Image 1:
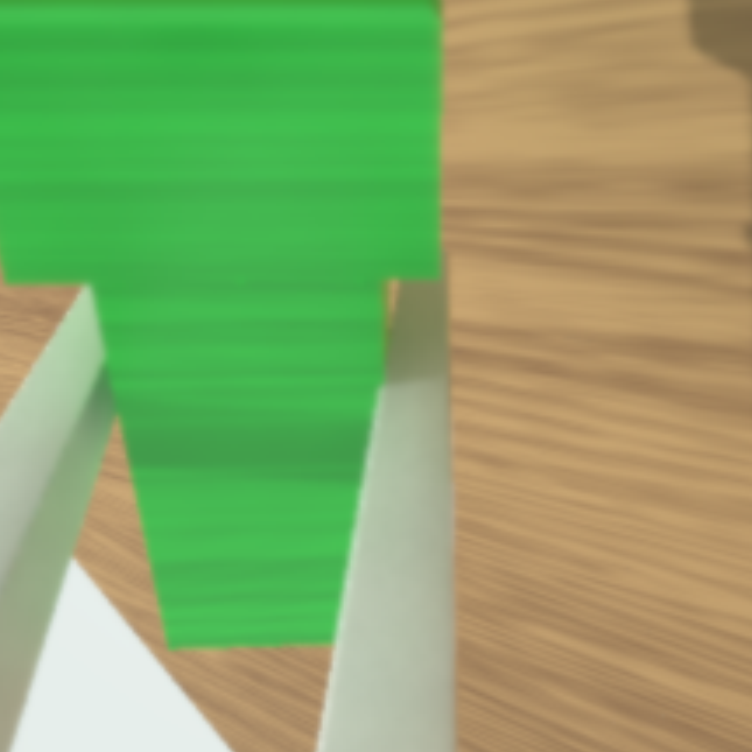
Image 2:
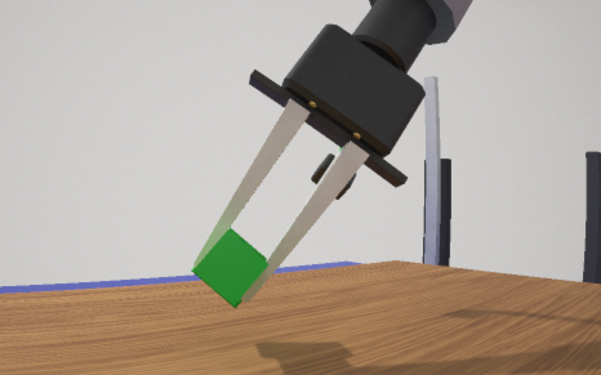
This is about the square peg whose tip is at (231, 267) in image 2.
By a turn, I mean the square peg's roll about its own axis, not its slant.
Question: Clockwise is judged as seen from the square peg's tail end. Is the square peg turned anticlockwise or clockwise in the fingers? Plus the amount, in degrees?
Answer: 6° anticlockwise
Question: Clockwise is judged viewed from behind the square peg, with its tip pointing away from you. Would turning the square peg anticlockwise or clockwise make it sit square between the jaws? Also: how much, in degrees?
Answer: 6° clockwise
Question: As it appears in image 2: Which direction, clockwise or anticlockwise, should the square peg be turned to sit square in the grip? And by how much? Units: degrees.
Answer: 6° anticlockwise
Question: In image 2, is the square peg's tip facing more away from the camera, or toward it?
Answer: Toward
